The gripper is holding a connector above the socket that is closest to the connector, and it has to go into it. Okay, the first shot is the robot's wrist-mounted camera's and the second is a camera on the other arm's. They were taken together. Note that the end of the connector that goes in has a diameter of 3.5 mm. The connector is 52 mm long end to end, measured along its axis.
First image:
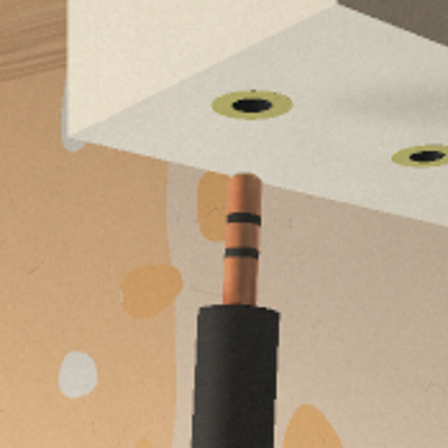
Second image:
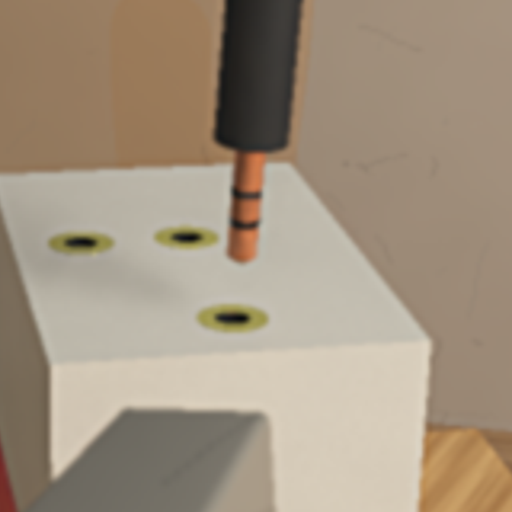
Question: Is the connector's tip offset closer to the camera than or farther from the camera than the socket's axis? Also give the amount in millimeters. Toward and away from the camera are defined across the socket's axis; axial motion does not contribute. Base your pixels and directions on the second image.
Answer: 0.2 mm closer
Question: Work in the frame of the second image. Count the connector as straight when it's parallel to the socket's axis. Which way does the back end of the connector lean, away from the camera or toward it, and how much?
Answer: Toward the camera, 2 degrees.
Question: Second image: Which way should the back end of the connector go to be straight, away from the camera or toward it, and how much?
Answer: Away from the camera, 2 degrees.
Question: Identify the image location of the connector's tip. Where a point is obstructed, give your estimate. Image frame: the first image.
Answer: (245, 176)
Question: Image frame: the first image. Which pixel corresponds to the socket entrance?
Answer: (252, 105)
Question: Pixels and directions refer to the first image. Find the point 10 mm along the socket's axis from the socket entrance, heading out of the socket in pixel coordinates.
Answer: (252, 202)
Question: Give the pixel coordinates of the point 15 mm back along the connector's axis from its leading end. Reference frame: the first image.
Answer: (238, 321)
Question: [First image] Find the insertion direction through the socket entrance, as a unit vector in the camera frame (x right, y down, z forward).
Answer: [0.00, -1.00, 0.03]
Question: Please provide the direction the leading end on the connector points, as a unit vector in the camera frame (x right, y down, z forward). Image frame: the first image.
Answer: [0.05, -1.00, 0.03]
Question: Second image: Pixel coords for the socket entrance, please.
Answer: (232, 318)
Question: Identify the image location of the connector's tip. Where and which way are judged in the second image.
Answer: (241, 259)
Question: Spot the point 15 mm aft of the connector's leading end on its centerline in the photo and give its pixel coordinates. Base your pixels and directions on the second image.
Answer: (251, 132)
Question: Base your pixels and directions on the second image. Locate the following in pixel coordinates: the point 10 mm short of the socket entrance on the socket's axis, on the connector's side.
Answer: (235, 235)
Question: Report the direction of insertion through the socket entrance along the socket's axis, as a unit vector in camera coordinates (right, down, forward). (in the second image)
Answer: [-0.08, 0.90, 0.43]
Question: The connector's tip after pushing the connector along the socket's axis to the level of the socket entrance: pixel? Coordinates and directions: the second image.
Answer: (238, 319)
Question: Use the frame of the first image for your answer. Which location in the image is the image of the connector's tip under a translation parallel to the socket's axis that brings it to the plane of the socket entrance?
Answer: (245, 106)
